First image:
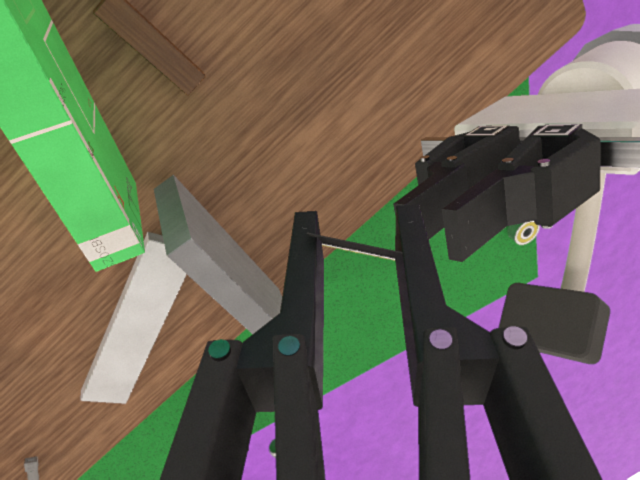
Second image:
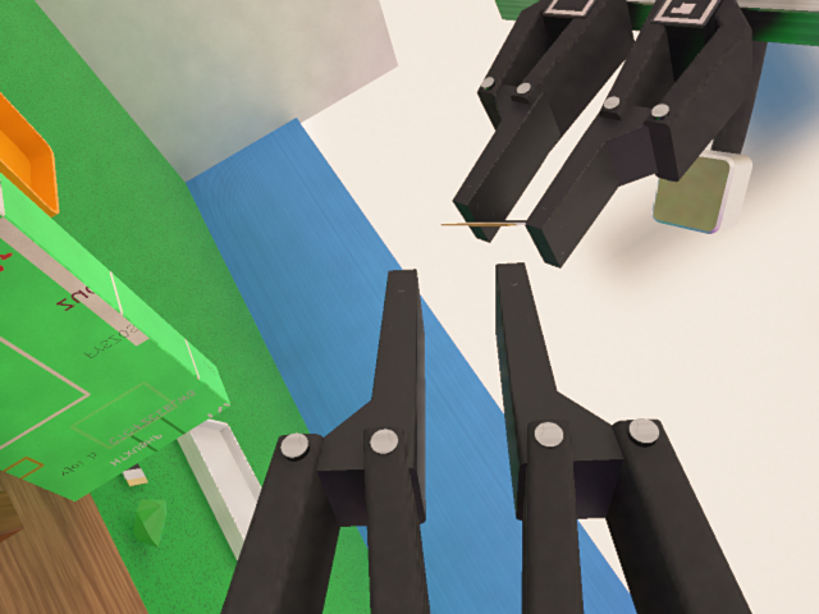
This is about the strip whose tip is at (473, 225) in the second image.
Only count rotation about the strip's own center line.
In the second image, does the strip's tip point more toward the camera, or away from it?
Toward

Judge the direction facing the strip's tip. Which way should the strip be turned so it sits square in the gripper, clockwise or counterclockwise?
Clockwise

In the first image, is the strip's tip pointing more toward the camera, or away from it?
Away

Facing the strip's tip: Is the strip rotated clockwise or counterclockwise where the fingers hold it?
Counterclockwise
